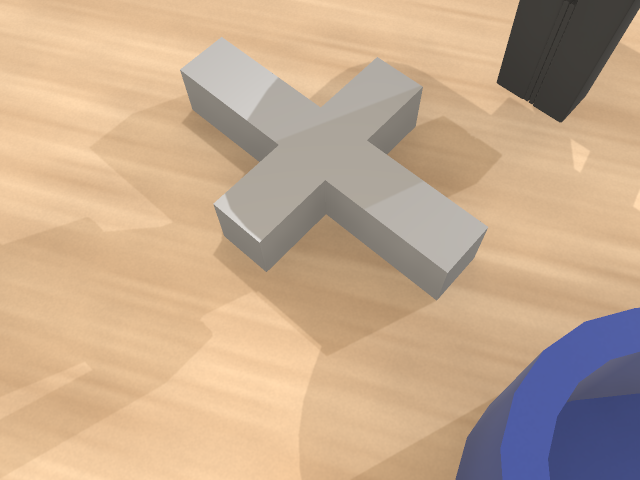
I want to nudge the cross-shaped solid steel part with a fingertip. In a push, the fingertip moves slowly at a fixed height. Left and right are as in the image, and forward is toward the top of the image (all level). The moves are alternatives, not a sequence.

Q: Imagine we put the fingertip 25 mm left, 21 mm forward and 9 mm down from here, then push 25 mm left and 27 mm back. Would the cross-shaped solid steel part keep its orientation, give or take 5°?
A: Yes.

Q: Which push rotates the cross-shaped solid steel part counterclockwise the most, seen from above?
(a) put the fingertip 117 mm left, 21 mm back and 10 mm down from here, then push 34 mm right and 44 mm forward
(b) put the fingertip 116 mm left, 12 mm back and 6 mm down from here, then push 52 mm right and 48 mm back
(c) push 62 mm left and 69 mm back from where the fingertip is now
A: (b)

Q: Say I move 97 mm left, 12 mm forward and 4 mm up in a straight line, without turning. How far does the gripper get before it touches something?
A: About 33 mm
